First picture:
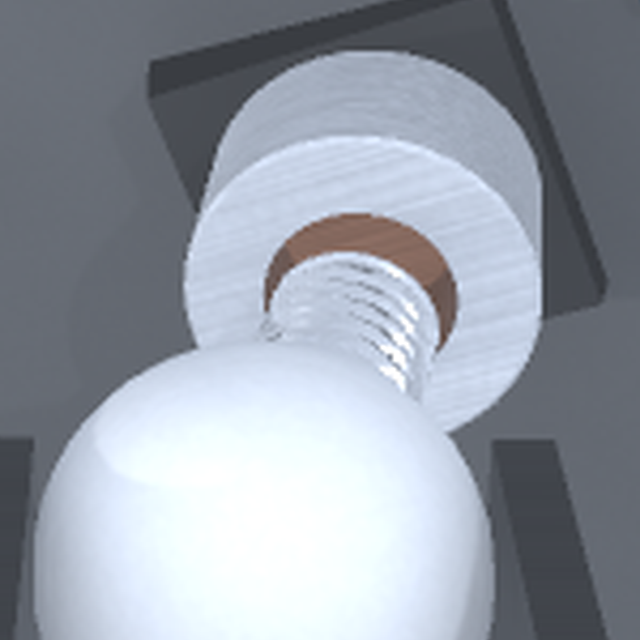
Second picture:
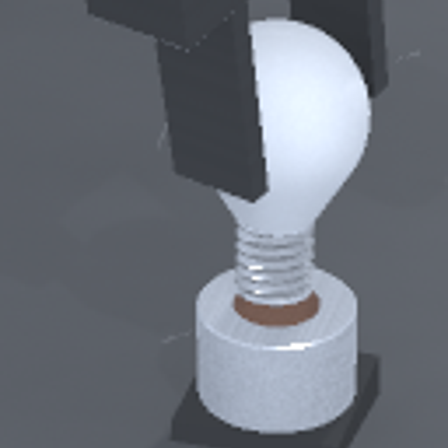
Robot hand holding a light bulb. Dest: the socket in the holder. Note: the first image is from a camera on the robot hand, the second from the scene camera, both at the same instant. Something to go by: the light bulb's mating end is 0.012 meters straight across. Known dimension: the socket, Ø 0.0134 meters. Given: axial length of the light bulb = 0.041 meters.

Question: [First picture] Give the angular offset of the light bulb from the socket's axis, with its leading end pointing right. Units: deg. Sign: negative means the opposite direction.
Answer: 7.2
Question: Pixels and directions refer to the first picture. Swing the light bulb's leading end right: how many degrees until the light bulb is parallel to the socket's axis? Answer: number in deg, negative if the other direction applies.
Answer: -7.2
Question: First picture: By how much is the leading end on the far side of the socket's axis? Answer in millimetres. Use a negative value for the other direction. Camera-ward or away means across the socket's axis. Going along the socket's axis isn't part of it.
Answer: 1
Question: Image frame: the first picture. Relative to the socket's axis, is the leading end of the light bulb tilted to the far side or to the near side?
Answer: near side
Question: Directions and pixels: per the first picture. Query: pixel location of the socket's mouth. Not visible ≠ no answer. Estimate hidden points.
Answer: (360, 299)
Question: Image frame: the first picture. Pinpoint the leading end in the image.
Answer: (356, 321)
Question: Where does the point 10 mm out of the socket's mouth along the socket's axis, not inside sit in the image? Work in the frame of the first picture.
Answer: (349, 372)
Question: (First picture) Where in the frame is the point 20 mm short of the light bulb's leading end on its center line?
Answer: (290, 493)
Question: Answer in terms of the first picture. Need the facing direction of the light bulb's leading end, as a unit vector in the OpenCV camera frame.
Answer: [0.33, -0.48, 0.81]
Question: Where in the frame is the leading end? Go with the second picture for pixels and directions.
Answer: (273, 291)
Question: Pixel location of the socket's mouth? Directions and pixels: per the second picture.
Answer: (276, 303)
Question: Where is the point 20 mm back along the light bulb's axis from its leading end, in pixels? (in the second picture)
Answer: (276, 165)
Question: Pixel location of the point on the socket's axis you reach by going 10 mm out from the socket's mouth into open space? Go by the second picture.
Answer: (276, 246)
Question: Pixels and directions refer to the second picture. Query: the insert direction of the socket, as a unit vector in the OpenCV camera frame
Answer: [-0.03, 0.74, 0.67]
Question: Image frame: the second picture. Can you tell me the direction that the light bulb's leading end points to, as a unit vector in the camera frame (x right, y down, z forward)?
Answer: [-0.05, 0.83, 0.55]
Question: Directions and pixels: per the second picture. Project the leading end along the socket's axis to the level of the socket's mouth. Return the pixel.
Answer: (273, 301)
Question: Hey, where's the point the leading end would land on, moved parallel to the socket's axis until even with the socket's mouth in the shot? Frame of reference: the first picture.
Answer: (358, 308)
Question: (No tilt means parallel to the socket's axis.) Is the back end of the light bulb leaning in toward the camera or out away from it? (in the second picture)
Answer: away
